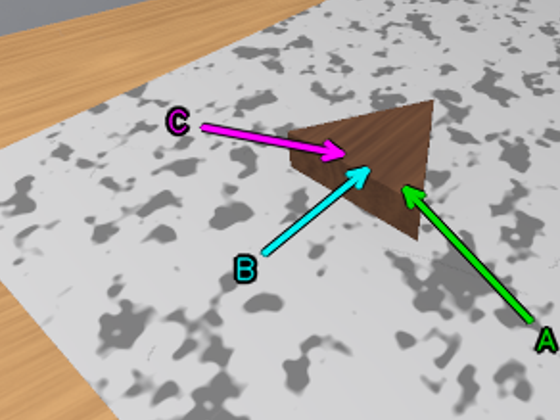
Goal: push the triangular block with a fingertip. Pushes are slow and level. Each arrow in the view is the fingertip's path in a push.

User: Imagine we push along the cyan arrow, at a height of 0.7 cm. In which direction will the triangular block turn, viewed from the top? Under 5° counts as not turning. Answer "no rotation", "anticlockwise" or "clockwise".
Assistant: no rotation
